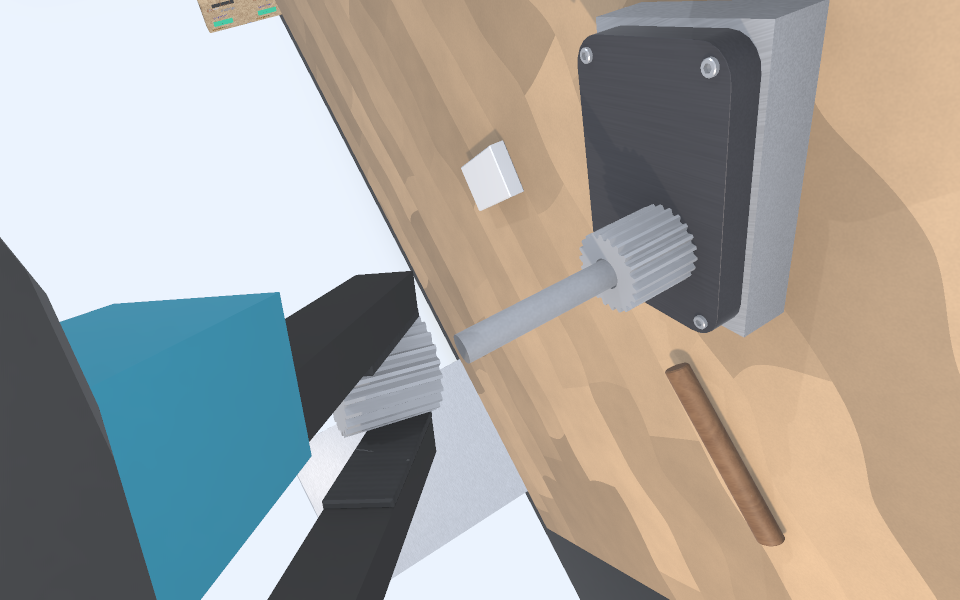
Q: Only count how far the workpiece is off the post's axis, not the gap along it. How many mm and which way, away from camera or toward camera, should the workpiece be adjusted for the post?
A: 2 mm away from the camera.
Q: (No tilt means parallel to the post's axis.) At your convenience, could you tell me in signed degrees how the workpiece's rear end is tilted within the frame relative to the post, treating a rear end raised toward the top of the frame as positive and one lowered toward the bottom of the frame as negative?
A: +12°
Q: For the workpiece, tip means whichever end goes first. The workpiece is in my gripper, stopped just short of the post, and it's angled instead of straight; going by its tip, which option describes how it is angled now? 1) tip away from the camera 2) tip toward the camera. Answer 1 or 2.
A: 1
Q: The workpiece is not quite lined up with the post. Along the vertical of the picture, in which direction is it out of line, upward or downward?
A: Upward
